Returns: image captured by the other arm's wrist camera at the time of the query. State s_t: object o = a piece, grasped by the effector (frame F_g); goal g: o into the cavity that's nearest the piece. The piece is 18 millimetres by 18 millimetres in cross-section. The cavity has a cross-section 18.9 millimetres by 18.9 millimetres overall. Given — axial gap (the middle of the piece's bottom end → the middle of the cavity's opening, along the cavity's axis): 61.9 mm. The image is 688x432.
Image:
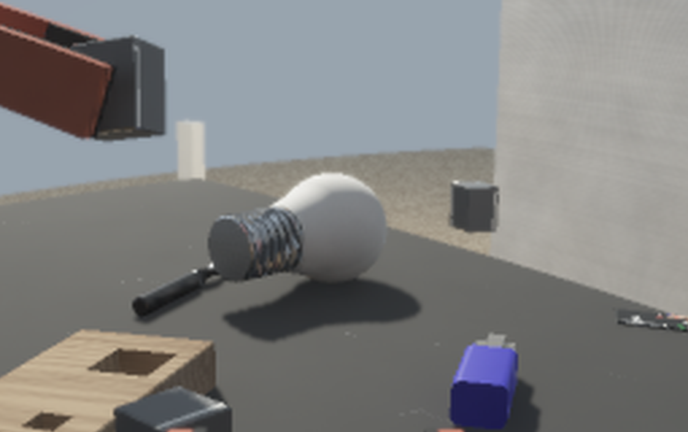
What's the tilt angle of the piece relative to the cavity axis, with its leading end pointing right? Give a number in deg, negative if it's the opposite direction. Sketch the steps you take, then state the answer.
Leading end at (119, 135)
20 mm back along its center line: (118, 60)
If it were straight, that would be at (116, 58)
The difference has a component of 1.7 px right
At about 3.94 px/mm, that's 1.7 / 3.94 = 0.4 mm
Its upper end leans asin(0.4 / 20) = 1° that way, so its leading end points left
Answer: -1
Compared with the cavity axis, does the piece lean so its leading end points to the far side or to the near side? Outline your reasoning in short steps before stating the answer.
If it were straight, the piece would be seen about 84° from end-on
It's seen about 98° from end-on
Its upper end leans 98 - 84 = 14° to the far side, so its leading end points to the near side
Answer: Near side
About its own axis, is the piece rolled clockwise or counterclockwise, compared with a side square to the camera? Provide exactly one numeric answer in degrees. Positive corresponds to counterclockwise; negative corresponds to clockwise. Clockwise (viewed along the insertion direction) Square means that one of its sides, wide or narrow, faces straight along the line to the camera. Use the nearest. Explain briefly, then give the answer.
Across its leading end, its midline runs from (90, 138) to (149, 132)
Square to the camera, that would run from (86, 136) to (152, 134)
So it's rolled about 27° clockwise
Answer: -27
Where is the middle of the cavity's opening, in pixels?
(131, 362)
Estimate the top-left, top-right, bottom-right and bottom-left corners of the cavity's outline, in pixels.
(84, 370), (118, 348), (177, 354), (146, 377)
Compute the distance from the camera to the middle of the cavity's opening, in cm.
26.9 cm
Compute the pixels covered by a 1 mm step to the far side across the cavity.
1.2
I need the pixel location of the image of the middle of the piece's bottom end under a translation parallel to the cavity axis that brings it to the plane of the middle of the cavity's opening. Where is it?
(131, 362)
